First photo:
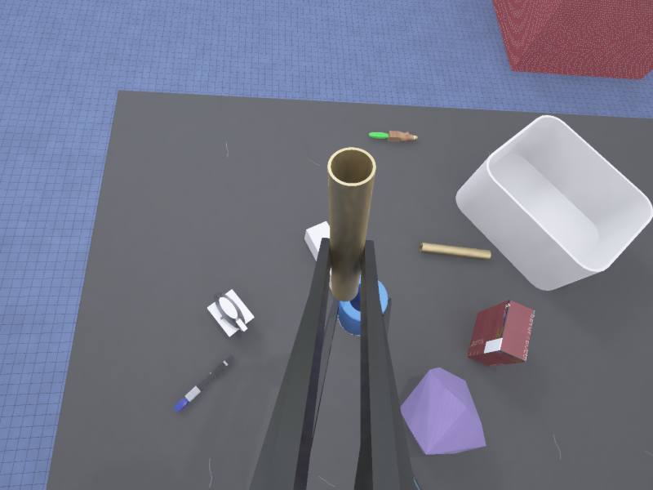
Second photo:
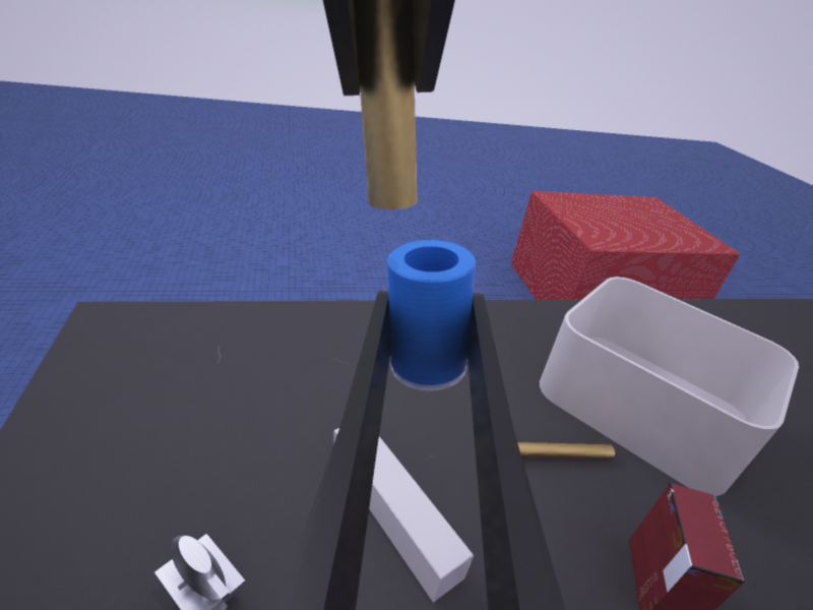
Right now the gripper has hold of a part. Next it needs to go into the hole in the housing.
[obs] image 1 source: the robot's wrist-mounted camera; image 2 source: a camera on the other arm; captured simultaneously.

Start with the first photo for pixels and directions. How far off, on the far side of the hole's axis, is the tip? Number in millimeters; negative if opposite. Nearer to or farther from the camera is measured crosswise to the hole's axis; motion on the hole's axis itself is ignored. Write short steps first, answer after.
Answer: The first photo: tip at x=344, y=288, hole at x=364, y=297
The second photo: tip at x=392, y=201, hole at x=431, y=258
Let g be the gap along the axis, d the offset away from the first photo's camera, and s the offset to the right in the first photo
s ≈ -8.6 mm
In the first photo it looks 0.8 mm out along the axis: 0.29 g + 0.95 d + 0.08 s = 0.8
In the second photo it looks 12.1 mm out along the axis: 0.88 g + 0.47 d - 0.02 s = 12.1
Solving: g = 15.2 mm, d = -3.1 mm
Final answer: -3.1
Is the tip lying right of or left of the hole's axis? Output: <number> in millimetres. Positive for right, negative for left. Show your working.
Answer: Tip at x=344, y=288, hole at x=364, y=297
Gap along the axis ≈ 15.1 mm
Pushed straight in, it lands at x=343, y=299
Its miss has a component of 19.9 px left
Scale that way ≈ 2.31 px/mm
Offset = 19.9 / 2.31 = 8.6 mm
Final answer: -8.6
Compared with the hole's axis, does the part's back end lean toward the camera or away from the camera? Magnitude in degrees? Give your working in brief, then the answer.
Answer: If it were straight, the part would be seen about 17° from end-on
It's seen about 20° from end-on
Its back end leans 20 - 17 = 3° away from the camera, so its tip points toward the camera
Final answer: away, 3°
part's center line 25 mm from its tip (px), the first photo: x=346, y=263
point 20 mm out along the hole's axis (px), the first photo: x=368, y=283
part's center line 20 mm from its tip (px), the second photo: x=387, y=103
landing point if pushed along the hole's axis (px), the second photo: x=394, y=262
